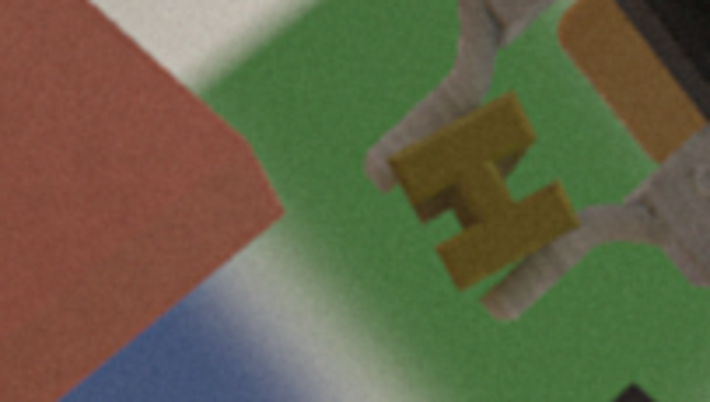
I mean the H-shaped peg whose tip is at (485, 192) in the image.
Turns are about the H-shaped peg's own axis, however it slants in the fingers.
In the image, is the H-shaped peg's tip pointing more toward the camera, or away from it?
toward

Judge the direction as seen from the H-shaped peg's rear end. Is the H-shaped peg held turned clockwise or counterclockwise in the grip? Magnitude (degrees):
counterclockwise, 14°
